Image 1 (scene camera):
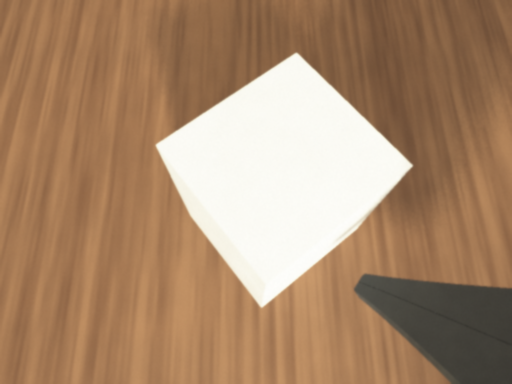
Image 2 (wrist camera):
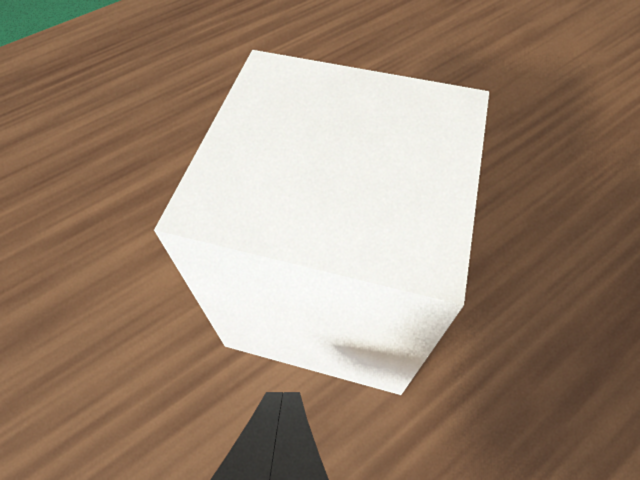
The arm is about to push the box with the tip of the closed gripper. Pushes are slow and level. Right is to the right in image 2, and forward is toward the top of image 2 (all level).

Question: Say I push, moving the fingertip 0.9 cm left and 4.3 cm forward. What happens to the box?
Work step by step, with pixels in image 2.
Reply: The push goes from (283, 398) to (261, 251).
In image 2, it goes mostly up.
The center of mass is at (334, 240). Projected to the push's height, it's at (335, 230).
The push's line passes left of the center of mass.
Pushing up, left of the center of mass, turns it clockwise.
Answer: It slides, and turns clockwise by about 20° (seen from above).

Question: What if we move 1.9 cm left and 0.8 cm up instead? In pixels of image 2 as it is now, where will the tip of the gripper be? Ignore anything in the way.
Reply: (202, 391)

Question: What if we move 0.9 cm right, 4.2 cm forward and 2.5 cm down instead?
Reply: (318, 288)
